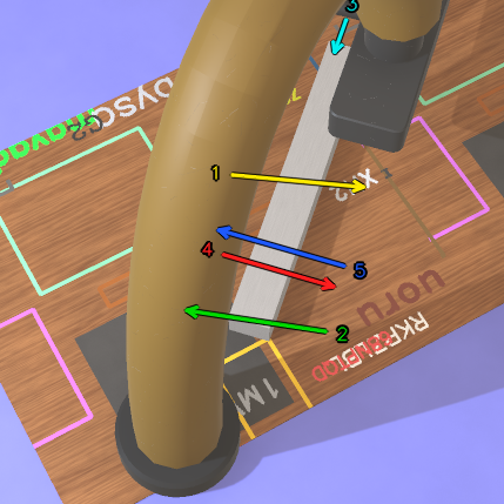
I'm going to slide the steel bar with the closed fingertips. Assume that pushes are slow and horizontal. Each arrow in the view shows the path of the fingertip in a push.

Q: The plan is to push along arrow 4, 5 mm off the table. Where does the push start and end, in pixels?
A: From (223, 254) to (333, 286)

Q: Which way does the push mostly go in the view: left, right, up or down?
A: right

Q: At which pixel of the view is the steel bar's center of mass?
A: (300, 184)

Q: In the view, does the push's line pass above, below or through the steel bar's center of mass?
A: Below it

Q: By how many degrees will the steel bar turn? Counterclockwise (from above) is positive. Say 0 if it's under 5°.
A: 27
